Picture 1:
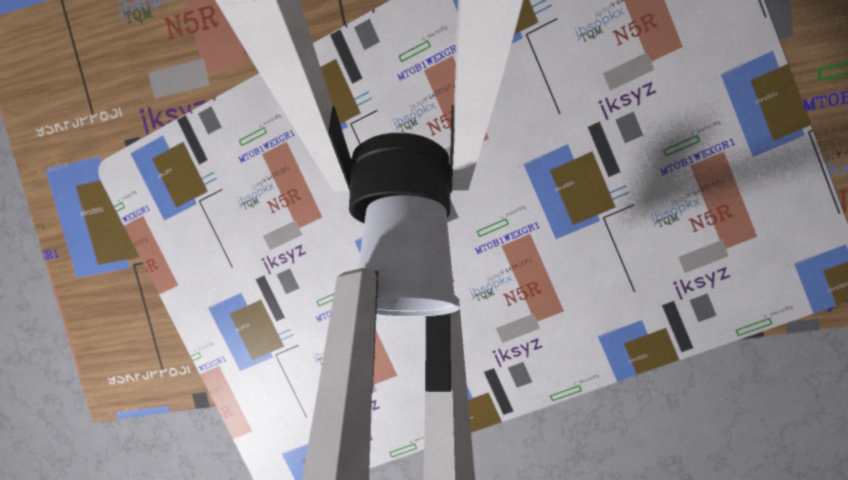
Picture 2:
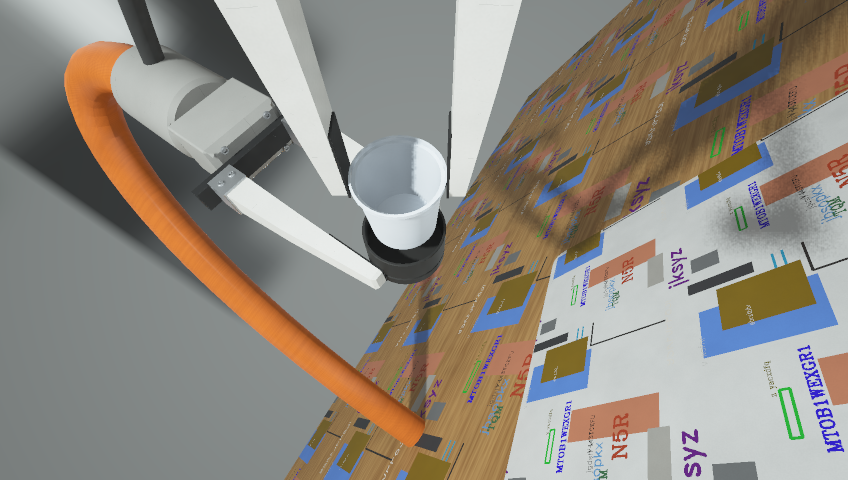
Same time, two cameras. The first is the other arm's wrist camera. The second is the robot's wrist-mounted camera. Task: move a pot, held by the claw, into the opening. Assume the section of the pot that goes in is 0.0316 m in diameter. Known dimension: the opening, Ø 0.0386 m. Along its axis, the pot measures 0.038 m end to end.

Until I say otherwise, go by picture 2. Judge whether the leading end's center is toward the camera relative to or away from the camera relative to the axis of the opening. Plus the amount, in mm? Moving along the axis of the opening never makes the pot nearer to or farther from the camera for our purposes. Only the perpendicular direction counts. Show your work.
Picture 2: leading end at [404, 220], opening at [404, 227]
Picture 1: leading end at [406, 212], opening at [400, 213]
Let g be the gap along the axis, d the offset away from picture 2's camera, and s the offset to the right in picture 2
s ≈ 0.4 mm
In picture 2 it looks 3.4 mm out along the axis: 0.48 g + 0.88 d = 3.4
In picture 1 it looks -0.5 mm out along the axis: 0.93 g - 0.28 d + 0.24 s = -0.5
Solving: g = 0.4 mm, d = 3.6 mm
Answer: away, 3.6 mm
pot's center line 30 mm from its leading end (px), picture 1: [404, 286]
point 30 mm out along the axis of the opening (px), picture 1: [398, 286]
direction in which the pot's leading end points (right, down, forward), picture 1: [0.01, -0.94, 0.33]
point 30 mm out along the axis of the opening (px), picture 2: [400, 193]
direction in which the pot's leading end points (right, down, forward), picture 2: [0.03, 0.45, 0.89]
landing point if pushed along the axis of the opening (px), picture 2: [404, 220]
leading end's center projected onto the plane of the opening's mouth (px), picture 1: [406, 211]
